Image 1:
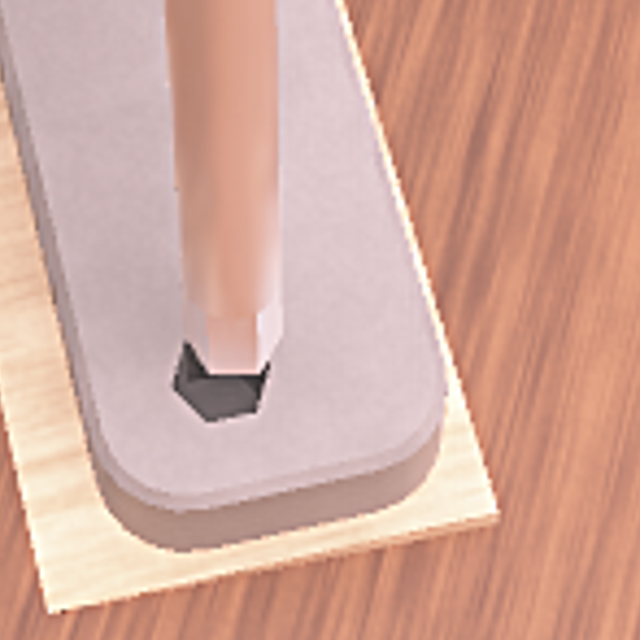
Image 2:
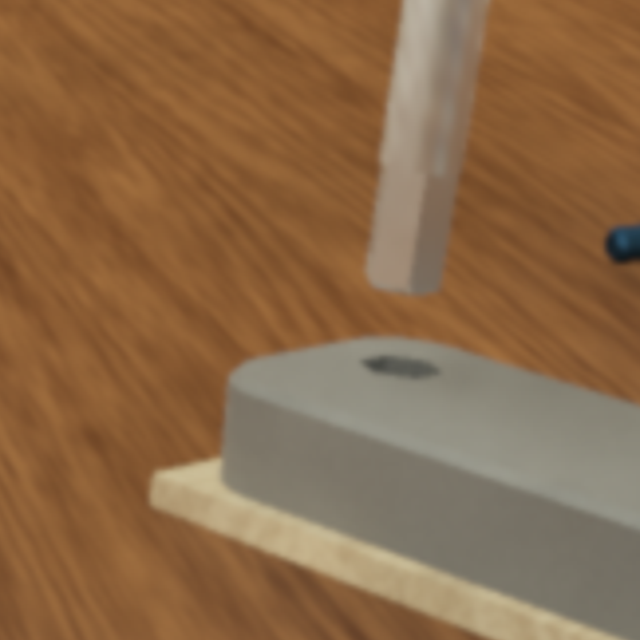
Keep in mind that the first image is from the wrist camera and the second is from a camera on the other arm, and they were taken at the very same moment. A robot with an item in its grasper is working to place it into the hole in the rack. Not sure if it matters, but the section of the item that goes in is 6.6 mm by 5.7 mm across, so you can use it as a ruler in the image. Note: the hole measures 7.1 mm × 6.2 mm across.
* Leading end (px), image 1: (233, 337)
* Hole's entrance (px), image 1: (220, 375)
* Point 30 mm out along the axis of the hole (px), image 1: (217, 196)
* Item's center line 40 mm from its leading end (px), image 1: (222, 50)
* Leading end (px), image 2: (402, 284)
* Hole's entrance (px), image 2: (401, 366)
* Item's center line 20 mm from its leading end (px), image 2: (440, 40)
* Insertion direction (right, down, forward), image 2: [-0.09, 0.94, 0.33]
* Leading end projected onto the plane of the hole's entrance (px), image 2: (392, 367)
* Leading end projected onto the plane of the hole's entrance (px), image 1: (233, 376)

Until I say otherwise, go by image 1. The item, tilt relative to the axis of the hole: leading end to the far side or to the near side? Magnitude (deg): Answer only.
Near side, 2.5 degrees

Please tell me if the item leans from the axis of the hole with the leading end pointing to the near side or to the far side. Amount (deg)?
Near side, 2.5 degrees

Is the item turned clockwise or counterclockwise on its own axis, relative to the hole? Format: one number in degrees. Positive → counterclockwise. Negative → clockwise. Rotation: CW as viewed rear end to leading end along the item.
-12.9

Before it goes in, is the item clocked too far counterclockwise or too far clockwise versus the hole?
clockwise

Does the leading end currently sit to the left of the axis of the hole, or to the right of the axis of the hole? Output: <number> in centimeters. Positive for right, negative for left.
+0.1

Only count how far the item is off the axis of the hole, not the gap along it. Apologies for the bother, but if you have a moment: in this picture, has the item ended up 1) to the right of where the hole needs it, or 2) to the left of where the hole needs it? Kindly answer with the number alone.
1
